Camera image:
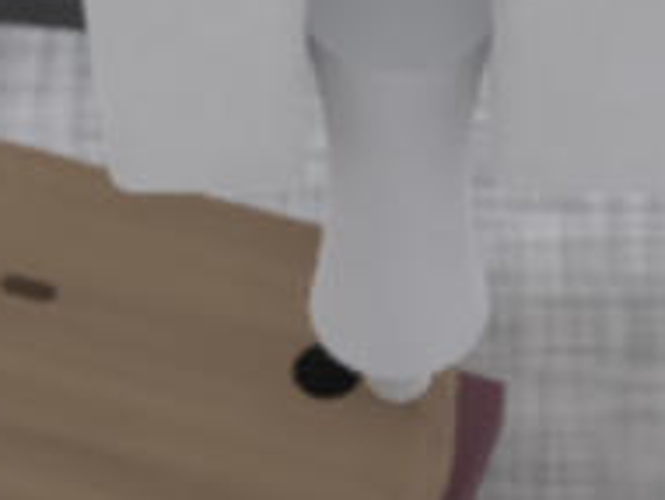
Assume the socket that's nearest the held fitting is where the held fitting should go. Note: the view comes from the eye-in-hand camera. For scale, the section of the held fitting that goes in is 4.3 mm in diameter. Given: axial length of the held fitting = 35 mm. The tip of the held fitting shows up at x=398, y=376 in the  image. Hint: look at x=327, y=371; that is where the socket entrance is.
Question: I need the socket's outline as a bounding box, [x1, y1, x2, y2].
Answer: [291, 342, 362, 400]

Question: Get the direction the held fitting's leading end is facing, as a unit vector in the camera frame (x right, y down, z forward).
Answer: [0.00, 0.43, 0.90]

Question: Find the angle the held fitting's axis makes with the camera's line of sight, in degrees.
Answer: 36 degrees

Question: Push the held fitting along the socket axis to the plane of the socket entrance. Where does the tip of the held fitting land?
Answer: x=398, y=378

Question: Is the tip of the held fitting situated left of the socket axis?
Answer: no

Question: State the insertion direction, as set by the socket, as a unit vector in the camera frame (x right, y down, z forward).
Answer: [-0.01, 0.44, 0.90]

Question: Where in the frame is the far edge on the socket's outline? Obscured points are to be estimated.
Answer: x=327, y=342

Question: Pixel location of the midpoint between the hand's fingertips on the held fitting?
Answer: x=398, y=87

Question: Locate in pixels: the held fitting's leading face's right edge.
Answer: x=430, y=376

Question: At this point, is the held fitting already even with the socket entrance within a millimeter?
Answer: yes

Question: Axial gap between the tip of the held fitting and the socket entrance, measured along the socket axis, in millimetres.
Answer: 0 mm

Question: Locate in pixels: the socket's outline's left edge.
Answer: x=291, y=371

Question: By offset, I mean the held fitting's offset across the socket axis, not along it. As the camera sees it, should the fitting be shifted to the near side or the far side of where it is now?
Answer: the far side

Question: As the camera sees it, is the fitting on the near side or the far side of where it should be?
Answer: the near side
